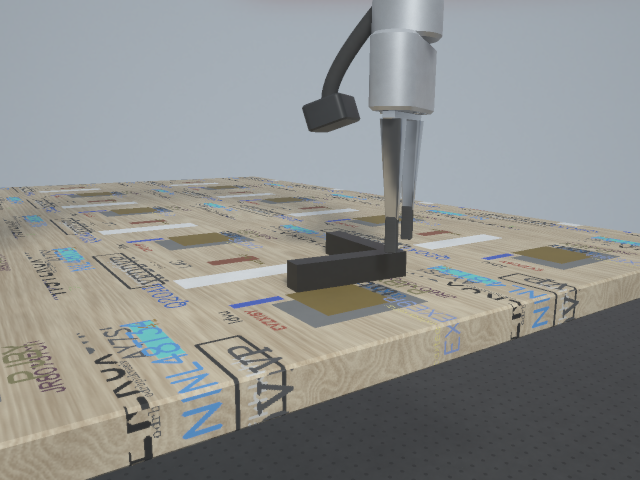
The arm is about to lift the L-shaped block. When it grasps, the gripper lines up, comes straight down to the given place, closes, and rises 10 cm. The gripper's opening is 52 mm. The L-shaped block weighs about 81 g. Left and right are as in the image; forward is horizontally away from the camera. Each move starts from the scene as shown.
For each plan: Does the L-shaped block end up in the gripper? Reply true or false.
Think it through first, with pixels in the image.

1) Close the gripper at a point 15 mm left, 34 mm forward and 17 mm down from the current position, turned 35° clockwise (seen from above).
Open fingertips: [355, 258] and [397, 251]
Their height above the table: 14 mm
Way in: clear.
The fingers overlap it by 9 mm from their tips.
Width at the pads: 18 mm
Once gripped, the pads press on it about 5° from head-on.
Weight: about 81 g
Center of mass: [353, 259], 25 mm horizontally from the middle of where it's gripped
The pads can hold that.
Answer: true

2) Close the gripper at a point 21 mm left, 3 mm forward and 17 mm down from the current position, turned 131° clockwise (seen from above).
Open fingertips: [359, 256] and [391, 269]
Their height above the table: 14 mm
Way in: clear.
The fingers overlap it by 9 mm from their tips.
Width at the pads: 18 mm
Once gripped, the pads press on it head-on.
Weight: about 81 g
Center of mass: [353, 259], 28 mm horizontally from the middle of where it's gripped
The pads can hold that.
Answer: true

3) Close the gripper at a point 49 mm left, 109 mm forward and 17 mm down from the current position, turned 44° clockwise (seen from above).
Open fingertips: [317, 241] and [359, 237]
Their height above the table: 14 mm
Way in: clear.
The fingers overlap it by 9 mm from their tips.
Width at the pads: 18 mm
Once gripped, the pads press on it head-on.
Weight: about 81 g
Center of mass: [353, 259], 83 mm horizontally from the middle of where it's gripped
The pads can hold that.
Answer: true

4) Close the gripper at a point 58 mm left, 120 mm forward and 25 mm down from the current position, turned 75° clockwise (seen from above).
Open fingertips: [307, 243] and [354, 245]
Their height above the table: 6 mm
Way in: clear.
Between the pads: nothing. They close 5 mm to the side of it.
Answer: false

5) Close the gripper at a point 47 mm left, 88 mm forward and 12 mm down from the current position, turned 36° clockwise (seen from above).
Open fingertips: [321, 241] and [361, 236]
Their height above the table: 19 mm
Way in: clear.
The fingers overlap it by 4 mm from their tips.
Width at the pads: 18 mm
Once gripped, the pads press on it head-on.
Weight: about 81 g
Center of mass: [353, 259], 64 mm horizontally from the middle of where it's gripped
The pads can hold that.
Answer: true

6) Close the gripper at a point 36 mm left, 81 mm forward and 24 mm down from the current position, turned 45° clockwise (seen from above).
Open fingertips: [329, 253] and [374, 249]
Their height above the table: 7 mm
Way in: clear.
The fingers overlap it by 16 mm from their tips.
Width at the pads: 18 mm
Once gripped, the pads press on it head-on.
Weight: about 81 g
Center of mass: [353, 259], 54 mm horizontally from the middle of where it's gripped
The pads can hold that.
Answer: true

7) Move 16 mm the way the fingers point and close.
Open fingertips: [391, 269] and [404, 256]
Their height above the table: 15 mm
Way in: clear.
The fingers overlap it by 8 mm from their tips.
They meet a corner or a slope.
That's too steep for friction to hold.
Answer: false

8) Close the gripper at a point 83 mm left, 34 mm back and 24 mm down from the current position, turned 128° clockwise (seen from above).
Open fingertips: [289, 273] and [319, 288]
Their height above the table: 7 mm
Way in: clear.
The fingers overlap it by 16 mm from their tips.
Width at the pads: 18 mm
Once gripped, the pads press on it head-on.
Weight: about 81 g
Center of mass: [353, 259], 72 mm horizontally from the middle of where it's gripped
The pads can hold that.
Answer: true
